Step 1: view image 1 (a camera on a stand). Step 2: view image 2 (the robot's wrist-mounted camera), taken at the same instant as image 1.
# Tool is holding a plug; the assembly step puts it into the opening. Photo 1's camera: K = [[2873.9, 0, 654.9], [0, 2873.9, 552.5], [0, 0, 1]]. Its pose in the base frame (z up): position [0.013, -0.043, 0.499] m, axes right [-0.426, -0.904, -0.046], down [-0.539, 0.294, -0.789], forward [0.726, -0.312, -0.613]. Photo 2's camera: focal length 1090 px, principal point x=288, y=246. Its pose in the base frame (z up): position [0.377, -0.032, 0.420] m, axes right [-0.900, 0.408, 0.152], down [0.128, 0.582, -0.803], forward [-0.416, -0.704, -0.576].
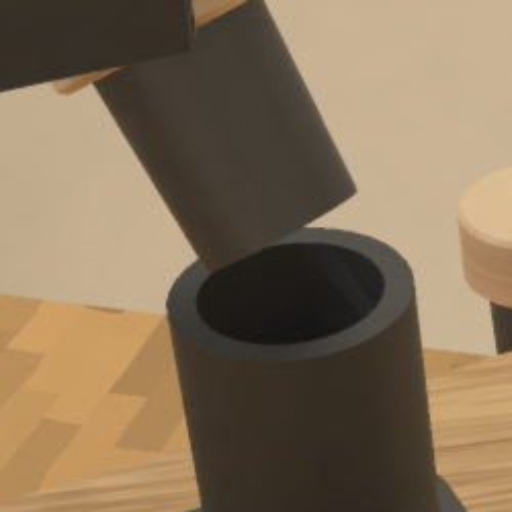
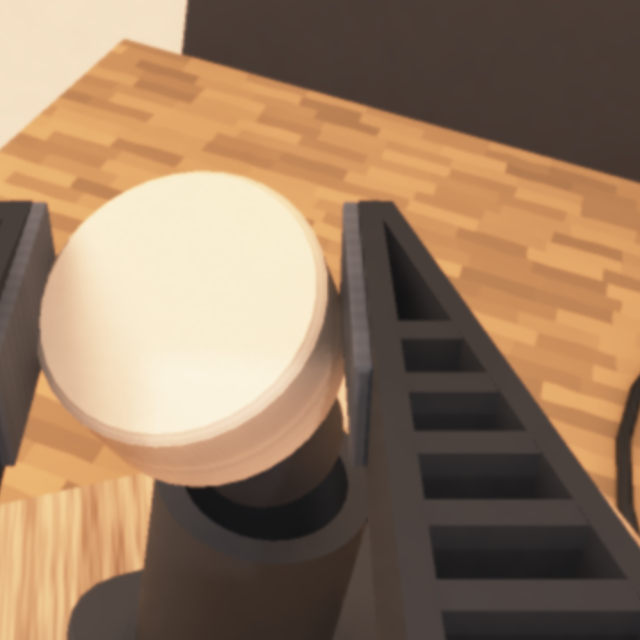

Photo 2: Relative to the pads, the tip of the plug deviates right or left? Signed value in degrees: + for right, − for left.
12
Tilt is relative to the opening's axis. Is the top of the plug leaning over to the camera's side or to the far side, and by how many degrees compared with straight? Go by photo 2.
To the camera's side, 28 degrees.
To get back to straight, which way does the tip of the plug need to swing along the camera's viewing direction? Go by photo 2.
Toward the camera
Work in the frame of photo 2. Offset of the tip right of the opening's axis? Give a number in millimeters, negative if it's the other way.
-0.9
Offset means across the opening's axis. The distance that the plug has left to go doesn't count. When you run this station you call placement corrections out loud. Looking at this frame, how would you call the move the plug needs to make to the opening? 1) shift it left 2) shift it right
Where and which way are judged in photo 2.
2
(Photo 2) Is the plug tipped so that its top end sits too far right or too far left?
left
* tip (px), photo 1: x=282, y=230
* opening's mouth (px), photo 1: x=290, y=292
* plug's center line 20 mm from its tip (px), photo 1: x=204, y=88
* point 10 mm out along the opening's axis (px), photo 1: x=280, y=225
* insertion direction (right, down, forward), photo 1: [0.05, 0.79, 0.61]
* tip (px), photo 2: x=267, y=430
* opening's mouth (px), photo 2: x=265, y=473
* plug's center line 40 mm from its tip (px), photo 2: x=182, y=306
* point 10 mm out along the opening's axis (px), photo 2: x=275, y=424
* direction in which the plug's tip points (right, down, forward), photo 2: [0.22, 0.48, 0.85]
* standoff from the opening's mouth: 8.7 mm
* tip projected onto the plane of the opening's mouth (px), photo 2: x=259, y=472
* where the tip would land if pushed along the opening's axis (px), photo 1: x=290, y=288
